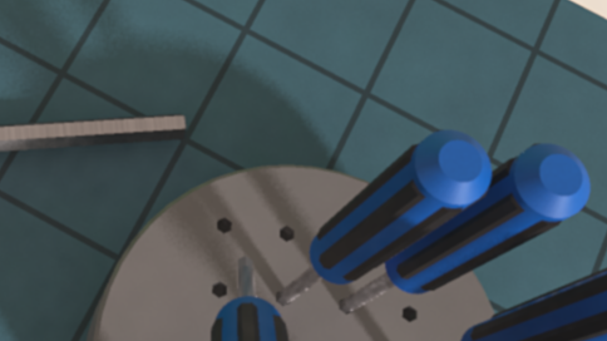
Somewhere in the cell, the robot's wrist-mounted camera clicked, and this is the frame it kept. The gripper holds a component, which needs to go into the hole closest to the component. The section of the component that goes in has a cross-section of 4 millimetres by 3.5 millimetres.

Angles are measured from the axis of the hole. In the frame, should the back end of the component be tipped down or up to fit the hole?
up
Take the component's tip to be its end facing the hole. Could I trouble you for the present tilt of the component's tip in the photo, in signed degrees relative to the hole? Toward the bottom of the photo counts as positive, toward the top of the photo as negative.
-27°
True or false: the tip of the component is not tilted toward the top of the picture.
False
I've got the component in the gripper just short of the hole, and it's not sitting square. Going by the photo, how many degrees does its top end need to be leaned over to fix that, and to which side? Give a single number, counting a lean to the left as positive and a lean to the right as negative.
-12°
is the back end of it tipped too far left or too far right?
left
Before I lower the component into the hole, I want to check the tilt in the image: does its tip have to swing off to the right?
No
